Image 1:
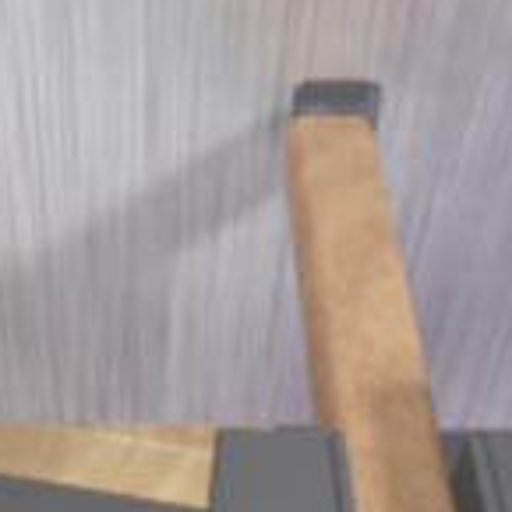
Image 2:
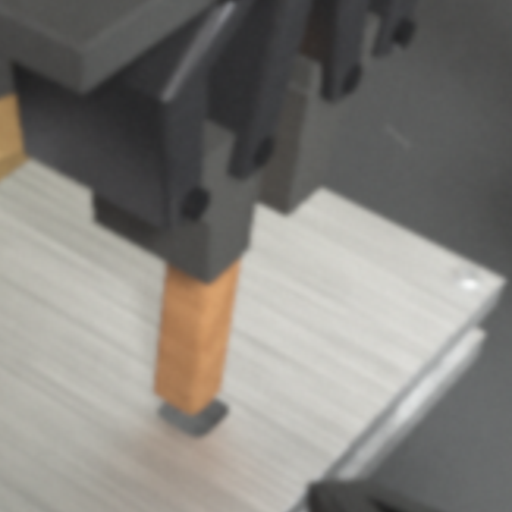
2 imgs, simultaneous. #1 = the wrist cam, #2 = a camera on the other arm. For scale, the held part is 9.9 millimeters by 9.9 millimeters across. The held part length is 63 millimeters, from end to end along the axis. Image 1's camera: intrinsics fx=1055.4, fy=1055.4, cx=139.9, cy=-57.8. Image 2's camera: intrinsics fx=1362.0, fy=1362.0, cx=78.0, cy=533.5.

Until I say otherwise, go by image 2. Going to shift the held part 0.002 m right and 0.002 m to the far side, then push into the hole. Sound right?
No. That move goes the wrong way. Move the held part 0.002 m right and 0.002 m to the near side. Then slide it straight in.
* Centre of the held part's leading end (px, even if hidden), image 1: (324, 142)
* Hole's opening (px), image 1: (335, 112)
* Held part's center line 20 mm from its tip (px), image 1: (349, 283)
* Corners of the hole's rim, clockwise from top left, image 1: (294, 79), (386, 80), (373, 144), (286, 143)
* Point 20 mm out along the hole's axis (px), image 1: (361, 248)
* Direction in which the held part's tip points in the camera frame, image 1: [0.01, -0.58, 0.81]
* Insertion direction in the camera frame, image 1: [0.01, -0.59, 0.81]
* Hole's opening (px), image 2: (193, 410)
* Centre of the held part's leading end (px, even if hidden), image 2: (186, 390)
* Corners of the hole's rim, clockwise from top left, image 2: (152, 413), (187, 380), (234, 408), (199, 442)
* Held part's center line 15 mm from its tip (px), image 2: (194, 331)
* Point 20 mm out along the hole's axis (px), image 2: (204, 330)
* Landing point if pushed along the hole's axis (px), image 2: (185, 399)
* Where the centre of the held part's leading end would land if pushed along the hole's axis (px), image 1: (322, 128)

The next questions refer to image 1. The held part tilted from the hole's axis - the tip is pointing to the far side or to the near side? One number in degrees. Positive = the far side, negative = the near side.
0
